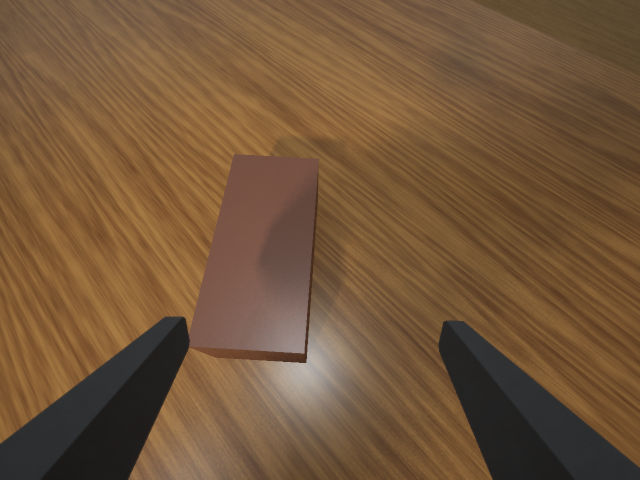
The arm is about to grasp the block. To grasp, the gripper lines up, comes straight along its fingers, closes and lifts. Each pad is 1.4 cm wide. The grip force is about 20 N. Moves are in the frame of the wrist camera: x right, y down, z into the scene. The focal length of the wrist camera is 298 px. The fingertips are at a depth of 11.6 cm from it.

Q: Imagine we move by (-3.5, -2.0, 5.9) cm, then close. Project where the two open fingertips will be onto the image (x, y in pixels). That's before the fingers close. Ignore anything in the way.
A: (173, 265) and (341, 268)

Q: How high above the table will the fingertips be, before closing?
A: 5.5 cm

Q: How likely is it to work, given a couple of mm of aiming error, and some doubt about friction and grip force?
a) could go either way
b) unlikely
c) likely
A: a

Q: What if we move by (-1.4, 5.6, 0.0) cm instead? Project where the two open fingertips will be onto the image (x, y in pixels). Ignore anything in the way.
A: (152, 473) and (405, 476)

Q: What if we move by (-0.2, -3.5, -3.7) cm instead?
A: (115, 238) and (488, 245)

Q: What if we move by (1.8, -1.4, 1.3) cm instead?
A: (242, 288) and (470, 291)
